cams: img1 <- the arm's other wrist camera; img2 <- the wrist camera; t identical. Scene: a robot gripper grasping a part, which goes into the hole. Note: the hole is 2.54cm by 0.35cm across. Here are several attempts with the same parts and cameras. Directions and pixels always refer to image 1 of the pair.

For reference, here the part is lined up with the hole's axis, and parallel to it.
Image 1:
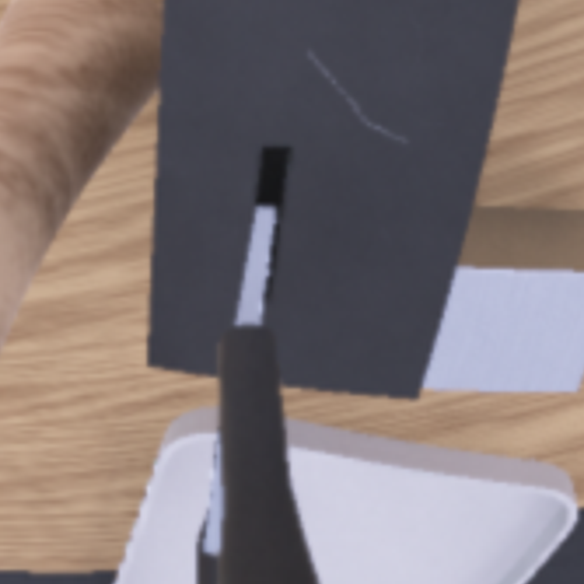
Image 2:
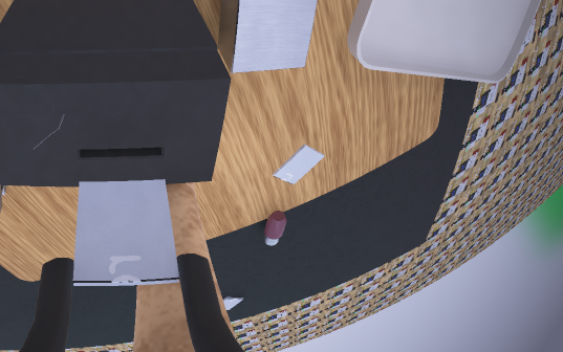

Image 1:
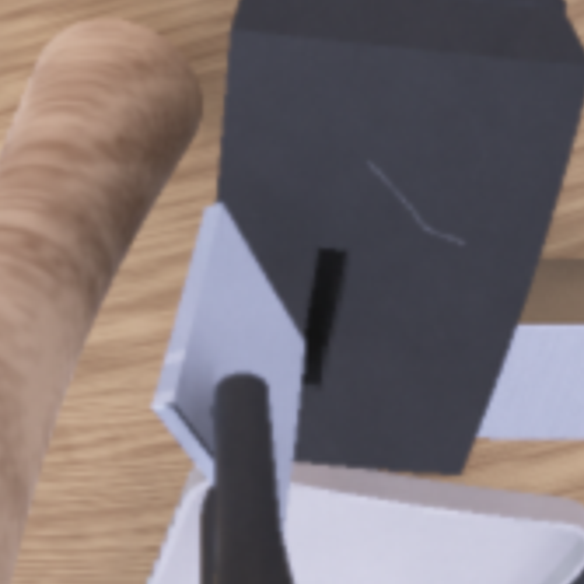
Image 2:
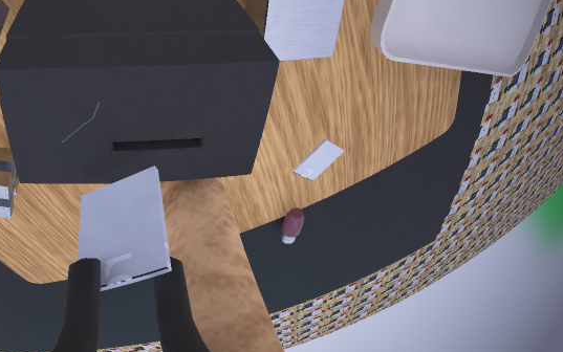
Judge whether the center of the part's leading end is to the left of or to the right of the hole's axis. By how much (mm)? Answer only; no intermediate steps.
Left, 8.4 mm
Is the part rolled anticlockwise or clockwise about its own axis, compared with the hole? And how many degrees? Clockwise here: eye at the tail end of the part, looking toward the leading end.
Anticlockwise, 30.4 degrees
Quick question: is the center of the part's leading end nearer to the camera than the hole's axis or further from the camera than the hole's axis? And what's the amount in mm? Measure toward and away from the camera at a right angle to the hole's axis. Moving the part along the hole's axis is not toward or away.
Nearer, 11.7 mm
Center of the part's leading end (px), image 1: (257, 278)

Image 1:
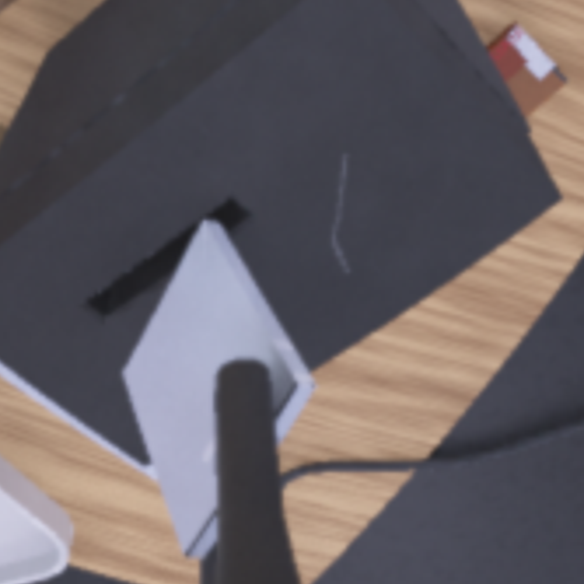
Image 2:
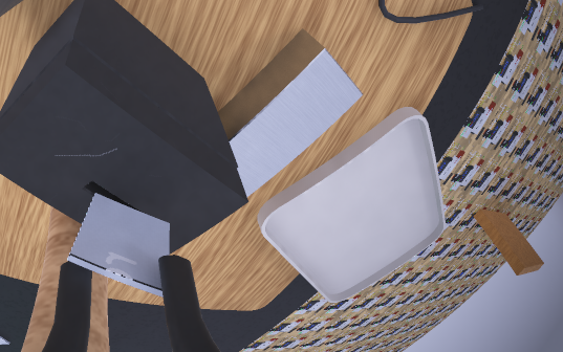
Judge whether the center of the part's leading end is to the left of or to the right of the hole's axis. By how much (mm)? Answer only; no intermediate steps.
Right, 1.2 mm
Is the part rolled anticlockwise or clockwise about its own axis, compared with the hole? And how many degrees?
Anticlockwise, 20.1 degrees
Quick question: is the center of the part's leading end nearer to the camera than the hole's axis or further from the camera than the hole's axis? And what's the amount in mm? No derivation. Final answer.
Further, 3.2 mm
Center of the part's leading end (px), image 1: (169, 301)
